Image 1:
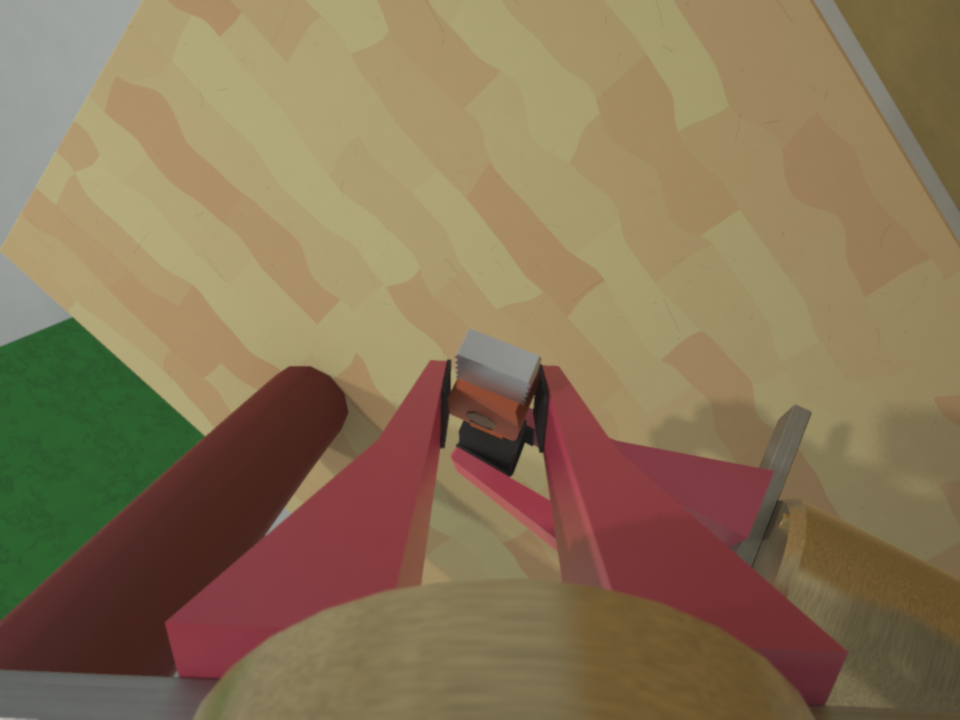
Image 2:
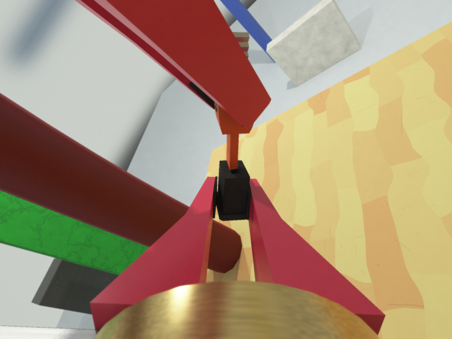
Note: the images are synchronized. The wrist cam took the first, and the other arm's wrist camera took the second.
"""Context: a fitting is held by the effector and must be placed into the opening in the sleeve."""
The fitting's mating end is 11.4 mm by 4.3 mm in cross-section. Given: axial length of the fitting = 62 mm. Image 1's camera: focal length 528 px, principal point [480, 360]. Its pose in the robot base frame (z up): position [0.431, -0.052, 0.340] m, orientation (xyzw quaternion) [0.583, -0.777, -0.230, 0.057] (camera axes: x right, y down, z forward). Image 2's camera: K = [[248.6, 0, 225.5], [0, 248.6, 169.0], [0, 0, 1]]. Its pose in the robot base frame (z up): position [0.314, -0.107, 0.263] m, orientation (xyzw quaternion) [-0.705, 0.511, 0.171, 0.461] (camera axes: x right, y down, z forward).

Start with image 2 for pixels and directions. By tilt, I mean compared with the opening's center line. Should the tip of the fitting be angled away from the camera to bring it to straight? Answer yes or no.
no
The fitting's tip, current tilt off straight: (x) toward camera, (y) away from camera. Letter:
y
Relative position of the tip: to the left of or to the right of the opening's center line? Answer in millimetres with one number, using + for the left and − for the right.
+1.2
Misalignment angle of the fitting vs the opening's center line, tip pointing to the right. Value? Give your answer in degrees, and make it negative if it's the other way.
+3
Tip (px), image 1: [488, 426]
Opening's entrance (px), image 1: [492, 426]
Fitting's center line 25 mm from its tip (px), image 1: [491, 404]
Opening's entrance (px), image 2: [233, 168]
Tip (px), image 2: [231, 164]
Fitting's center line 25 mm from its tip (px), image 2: [233, 119]
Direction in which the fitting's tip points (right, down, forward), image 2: [-0.01, 0.87, 0.50]
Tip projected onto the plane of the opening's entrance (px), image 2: [231, 167]
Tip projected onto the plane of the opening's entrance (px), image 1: [488, 428]
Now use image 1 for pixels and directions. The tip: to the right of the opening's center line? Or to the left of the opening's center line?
Left
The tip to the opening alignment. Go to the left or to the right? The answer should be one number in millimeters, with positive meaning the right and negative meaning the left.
+1.4
